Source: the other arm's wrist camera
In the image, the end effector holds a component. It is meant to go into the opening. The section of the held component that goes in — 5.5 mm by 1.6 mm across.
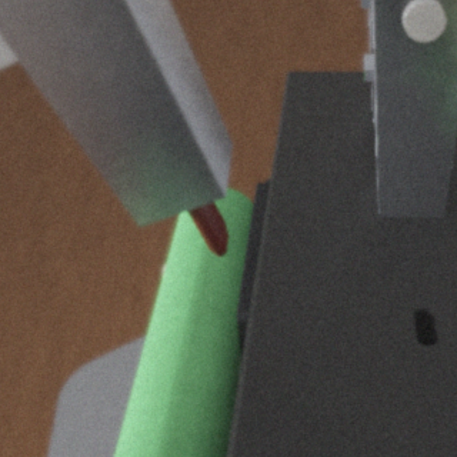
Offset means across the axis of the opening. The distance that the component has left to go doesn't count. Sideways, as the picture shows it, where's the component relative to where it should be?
Too far left
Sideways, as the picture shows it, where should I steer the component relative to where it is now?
Further right
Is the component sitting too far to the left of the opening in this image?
Yes
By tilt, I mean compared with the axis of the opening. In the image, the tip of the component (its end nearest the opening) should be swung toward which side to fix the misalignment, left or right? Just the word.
left
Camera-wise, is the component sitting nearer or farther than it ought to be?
farther
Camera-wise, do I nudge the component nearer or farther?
nearer
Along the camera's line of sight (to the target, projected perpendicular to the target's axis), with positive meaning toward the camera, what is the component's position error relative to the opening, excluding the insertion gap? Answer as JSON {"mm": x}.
{"mm": -2}
